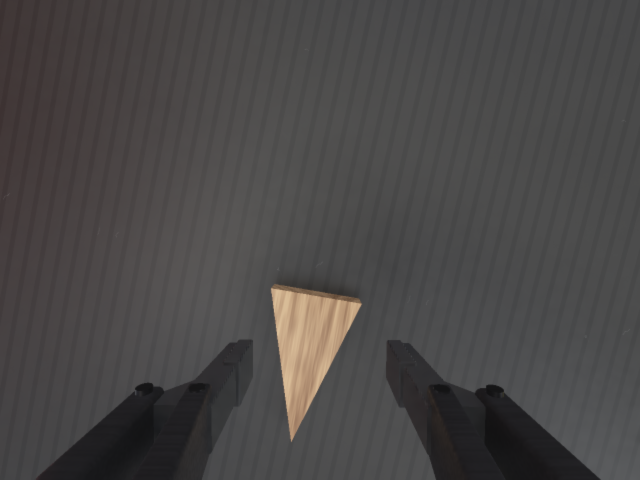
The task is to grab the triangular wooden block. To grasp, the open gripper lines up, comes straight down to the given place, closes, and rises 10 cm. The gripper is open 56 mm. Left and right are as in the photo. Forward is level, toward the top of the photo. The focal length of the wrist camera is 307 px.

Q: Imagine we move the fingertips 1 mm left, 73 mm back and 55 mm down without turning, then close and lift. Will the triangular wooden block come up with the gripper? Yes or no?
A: Yes

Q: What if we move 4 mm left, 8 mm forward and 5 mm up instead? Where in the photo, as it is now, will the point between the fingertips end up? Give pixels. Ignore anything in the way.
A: (310, 344)

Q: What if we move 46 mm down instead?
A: (319, 324)

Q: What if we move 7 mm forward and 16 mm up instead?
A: (319, 357)

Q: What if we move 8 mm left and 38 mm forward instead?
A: (301, 270)
